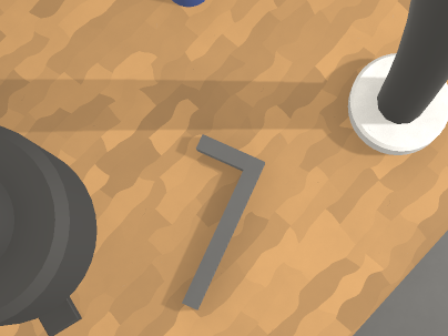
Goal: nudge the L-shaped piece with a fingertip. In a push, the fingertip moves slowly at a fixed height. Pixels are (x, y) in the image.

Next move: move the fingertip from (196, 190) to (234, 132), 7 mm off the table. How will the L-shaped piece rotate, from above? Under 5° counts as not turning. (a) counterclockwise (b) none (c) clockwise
c
